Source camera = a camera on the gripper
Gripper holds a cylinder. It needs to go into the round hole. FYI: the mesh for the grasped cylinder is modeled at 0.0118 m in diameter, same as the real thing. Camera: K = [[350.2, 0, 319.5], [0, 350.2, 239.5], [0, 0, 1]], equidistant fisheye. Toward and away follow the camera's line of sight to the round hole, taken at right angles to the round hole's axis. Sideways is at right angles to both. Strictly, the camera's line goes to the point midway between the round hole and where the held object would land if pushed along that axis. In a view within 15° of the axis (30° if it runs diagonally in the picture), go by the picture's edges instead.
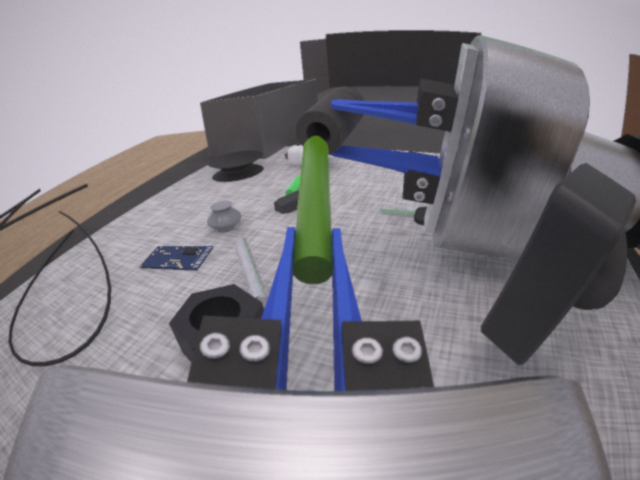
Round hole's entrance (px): (318, 133)
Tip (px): (315, 142)
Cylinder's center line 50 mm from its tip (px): (314, 200)
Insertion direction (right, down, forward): [0.36, -0.62, 0.70]
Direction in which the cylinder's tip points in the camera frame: [0.00, -0.65, 0.76]
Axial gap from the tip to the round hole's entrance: 6 mm
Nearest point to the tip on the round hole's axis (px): (313, 138)
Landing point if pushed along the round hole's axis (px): (320, 138)
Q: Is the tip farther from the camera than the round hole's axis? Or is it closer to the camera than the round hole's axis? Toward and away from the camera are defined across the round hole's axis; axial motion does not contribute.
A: Farther
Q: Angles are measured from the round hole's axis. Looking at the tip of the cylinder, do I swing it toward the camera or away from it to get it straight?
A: Toward
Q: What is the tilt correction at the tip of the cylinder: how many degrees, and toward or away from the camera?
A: 14° toward the camera
